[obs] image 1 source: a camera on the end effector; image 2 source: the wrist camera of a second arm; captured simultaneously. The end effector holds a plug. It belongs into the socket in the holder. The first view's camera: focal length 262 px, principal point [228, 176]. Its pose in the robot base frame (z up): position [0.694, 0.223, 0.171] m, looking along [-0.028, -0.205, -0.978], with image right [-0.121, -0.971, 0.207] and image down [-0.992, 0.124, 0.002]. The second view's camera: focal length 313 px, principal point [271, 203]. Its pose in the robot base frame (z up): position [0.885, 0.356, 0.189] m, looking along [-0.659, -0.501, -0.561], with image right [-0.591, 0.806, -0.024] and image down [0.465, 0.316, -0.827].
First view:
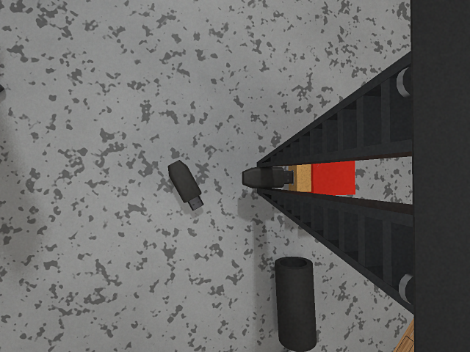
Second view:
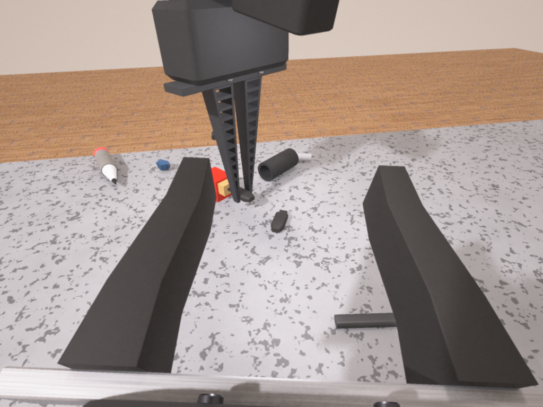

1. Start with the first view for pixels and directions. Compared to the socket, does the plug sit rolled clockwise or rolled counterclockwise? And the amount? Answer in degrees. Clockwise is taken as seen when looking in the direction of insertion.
Can't tell exactly from this view: probably between 10° clockwise and 25° counterclockwise. I'd look again from closer, or from another side.

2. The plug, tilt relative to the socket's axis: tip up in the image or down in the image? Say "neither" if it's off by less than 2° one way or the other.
neither

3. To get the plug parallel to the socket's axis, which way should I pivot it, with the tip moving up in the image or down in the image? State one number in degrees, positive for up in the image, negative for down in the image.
0

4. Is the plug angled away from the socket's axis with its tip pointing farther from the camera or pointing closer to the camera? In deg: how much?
0°
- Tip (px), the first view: [292, 177]
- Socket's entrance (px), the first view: [292, 177]
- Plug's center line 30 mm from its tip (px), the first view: [246, 178]
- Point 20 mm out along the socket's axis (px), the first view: [262, 178]
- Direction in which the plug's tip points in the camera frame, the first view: [0.98, -0.02, 0.21]
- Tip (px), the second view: [230, 188]
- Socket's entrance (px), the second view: [230, 188]
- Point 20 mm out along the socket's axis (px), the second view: [243, 194]
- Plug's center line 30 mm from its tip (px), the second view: [250, 198]
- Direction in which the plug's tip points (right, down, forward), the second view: [-0.74, -0.36, 0.57]
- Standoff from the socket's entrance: 0.0 cm
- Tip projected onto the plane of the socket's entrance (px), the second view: [230, 188]
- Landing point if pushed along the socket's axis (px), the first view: [292, 177]
